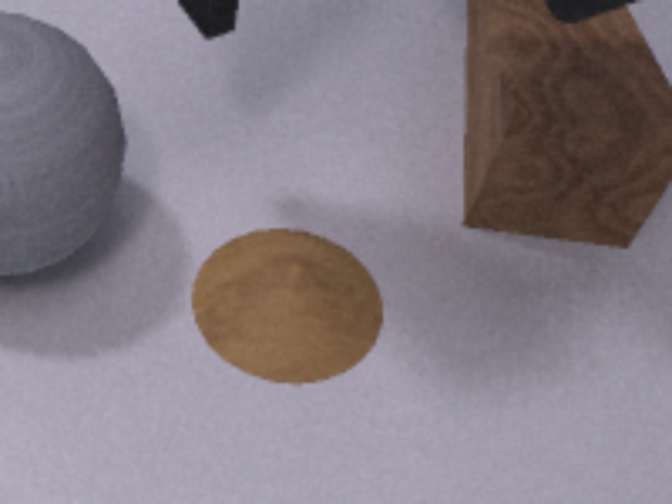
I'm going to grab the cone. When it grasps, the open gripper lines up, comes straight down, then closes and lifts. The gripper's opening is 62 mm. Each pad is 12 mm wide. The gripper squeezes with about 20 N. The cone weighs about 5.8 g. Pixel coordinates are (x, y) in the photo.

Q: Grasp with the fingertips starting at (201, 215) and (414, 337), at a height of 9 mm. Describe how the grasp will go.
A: It slips out of the fingers as they lift.
